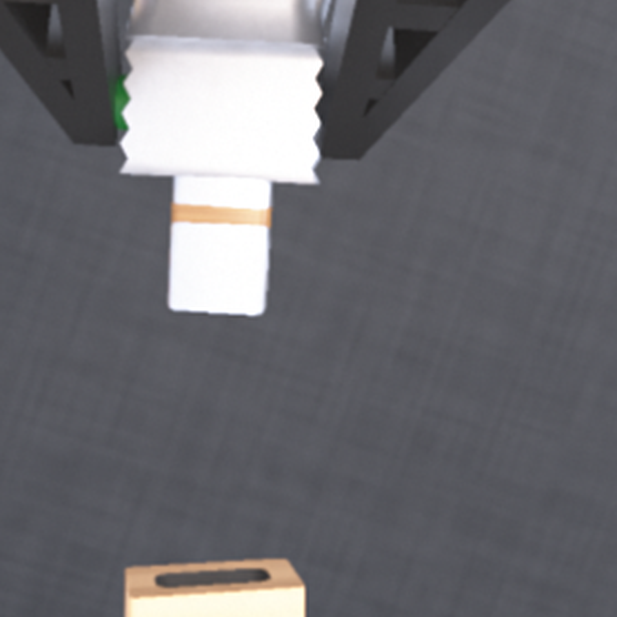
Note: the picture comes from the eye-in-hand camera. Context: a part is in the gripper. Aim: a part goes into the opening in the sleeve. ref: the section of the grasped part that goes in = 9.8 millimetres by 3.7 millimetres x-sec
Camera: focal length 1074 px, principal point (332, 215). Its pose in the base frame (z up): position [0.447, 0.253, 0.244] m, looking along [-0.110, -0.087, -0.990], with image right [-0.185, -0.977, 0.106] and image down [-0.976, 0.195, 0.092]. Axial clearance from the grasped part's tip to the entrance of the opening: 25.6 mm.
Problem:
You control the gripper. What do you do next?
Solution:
Swing the part's tail end 2° left and 4° farther from the camera, pivoting on its tip. Twist it 14° counterclockwise, as seen from its tail end. Shift the part 4 mm closer to the camera. Then guide it straight in.

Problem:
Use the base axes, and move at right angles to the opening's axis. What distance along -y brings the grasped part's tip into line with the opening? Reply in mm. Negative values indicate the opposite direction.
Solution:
0

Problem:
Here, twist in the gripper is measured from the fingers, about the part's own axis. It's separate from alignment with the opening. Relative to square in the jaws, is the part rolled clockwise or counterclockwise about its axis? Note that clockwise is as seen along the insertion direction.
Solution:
Clockwise

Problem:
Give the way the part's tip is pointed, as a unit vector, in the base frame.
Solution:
[-0.97, 0.25, 0.06]

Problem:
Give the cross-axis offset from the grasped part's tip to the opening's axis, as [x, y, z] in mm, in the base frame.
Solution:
[0.5, 0.1, 3.8]

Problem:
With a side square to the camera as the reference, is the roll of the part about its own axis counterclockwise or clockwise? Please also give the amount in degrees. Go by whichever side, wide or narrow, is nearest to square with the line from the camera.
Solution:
Clockwise, 7°
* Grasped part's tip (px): (216, 309)
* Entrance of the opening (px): (212, 577)
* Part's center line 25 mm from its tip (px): (229, 61)
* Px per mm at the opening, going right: 10.4
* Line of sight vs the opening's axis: 74°
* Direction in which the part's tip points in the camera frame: [-0.05, 1.00, 0.03]
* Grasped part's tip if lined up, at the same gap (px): (214, 311)
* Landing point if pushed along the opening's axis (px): (214, 566)
